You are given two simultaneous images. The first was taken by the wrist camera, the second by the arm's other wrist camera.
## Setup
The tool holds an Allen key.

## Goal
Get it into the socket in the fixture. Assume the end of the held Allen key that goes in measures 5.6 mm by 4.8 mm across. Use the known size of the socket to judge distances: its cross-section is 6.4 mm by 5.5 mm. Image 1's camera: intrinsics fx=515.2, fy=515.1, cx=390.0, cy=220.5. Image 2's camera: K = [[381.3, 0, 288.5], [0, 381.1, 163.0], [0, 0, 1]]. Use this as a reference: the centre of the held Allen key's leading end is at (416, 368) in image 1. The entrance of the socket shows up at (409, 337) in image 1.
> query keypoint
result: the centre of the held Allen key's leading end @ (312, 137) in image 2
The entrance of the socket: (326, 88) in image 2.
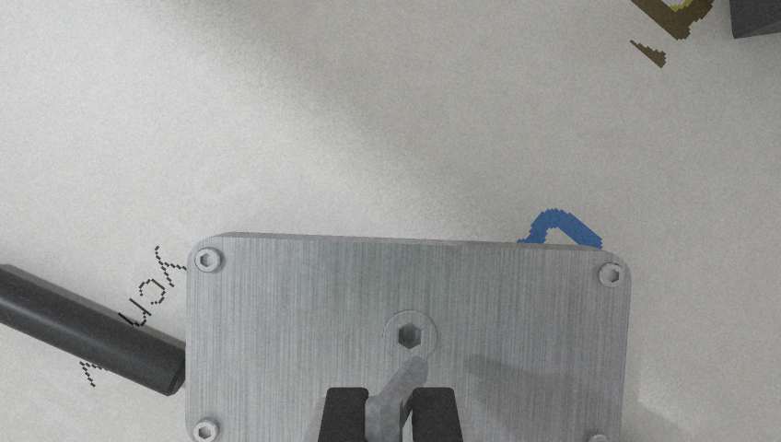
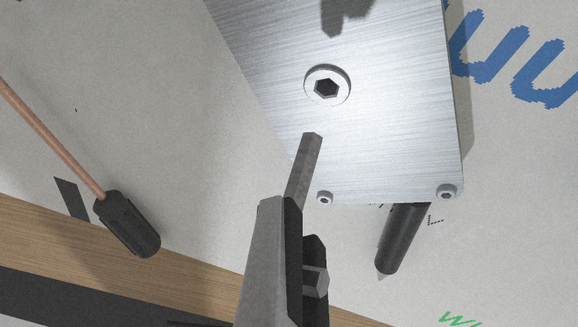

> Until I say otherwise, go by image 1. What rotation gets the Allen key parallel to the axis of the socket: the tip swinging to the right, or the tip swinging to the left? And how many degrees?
left, 10°
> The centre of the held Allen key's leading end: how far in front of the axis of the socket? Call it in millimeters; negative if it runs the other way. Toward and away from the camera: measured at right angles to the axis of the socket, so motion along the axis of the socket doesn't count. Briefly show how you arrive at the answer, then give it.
Image 1: tip at (416, 368), socket at (409, 337)
Image 2: tip at (312, 137), socket at (326, 88)
Let g be the gap along the axis, d the offset away from image 1's camera, and s the offset to the right in image 1
s ≈ 0.5 mm
In image 1 it looks 6.3 mm out along the axis: 0.3 g + 0.95 d - 0.01 s = 6.3
In image 2 it looks 11.7 mm out along the axis: 0.63 g - 0.51 d - 0.59 s = 11.7
Solving: g = 19.4 mm, d = 0.5 mm
Answer: -0.5
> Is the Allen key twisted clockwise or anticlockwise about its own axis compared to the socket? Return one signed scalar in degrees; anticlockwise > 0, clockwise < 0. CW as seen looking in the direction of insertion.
2
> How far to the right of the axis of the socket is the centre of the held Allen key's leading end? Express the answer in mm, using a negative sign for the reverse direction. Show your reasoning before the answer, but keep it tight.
Tip at (416, 368), socket at (409, 337)
Gap along the axis ≈ 19.5 mm
Pushed straight in, it lands at (412, 339)
Its miss has a component of 2.2 px to the right
Scale that way ≈ 4.14 px/mm
Offset = 2.2 / 4.14 = 0.5 mm
Answer: 0.5
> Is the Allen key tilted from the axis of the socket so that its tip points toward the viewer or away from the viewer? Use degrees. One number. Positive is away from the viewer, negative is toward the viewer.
9
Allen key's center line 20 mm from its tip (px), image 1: (399, 394)
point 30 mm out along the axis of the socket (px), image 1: (416, 386)
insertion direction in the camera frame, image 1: [0.00, -0.08, 1.00]
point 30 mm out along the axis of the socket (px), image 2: (302, 172)
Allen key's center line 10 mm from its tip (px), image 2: (302, 173)
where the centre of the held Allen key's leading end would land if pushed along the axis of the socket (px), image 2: (327, 86)
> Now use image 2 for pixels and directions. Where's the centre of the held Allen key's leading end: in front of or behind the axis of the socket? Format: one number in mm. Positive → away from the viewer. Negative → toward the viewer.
-0.8
